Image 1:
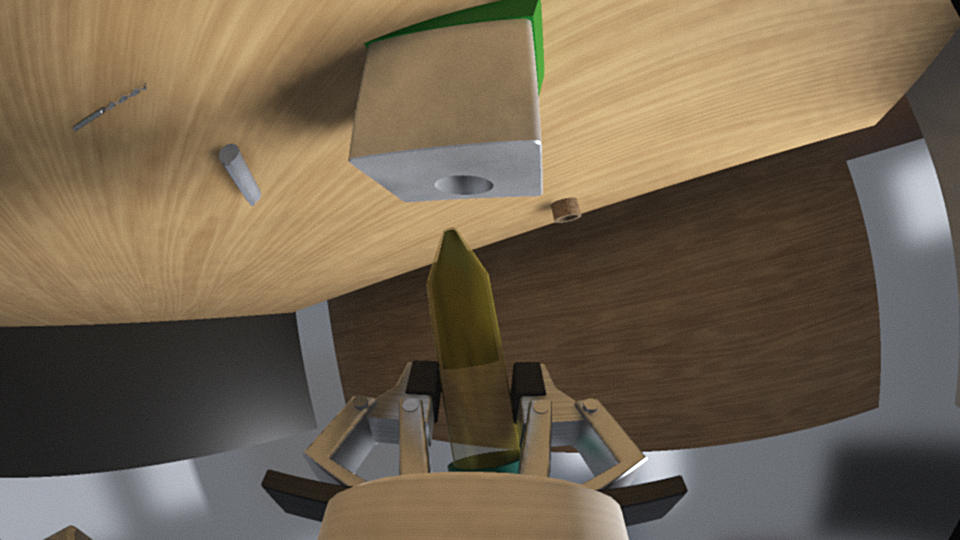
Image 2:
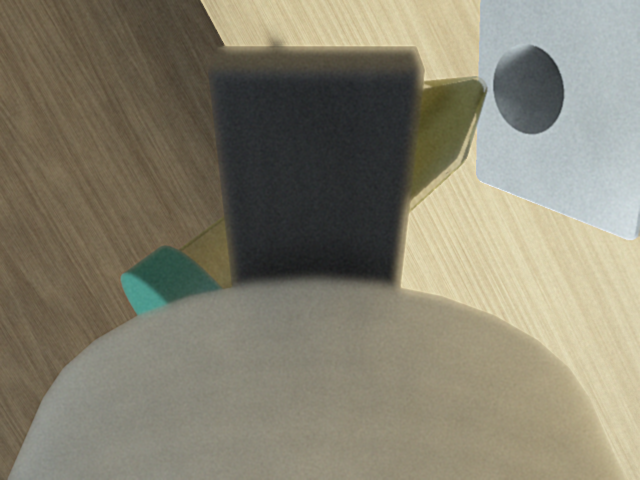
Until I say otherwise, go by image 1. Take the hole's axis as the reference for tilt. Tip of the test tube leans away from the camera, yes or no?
Yes
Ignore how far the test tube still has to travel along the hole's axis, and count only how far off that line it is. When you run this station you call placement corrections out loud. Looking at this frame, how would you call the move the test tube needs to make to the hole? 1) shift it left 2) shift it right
2
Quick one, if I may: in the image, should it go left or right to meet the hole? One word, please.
right
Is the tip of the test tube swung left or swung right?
It's swung left.
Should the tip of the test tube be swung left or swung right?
It should be swung right.
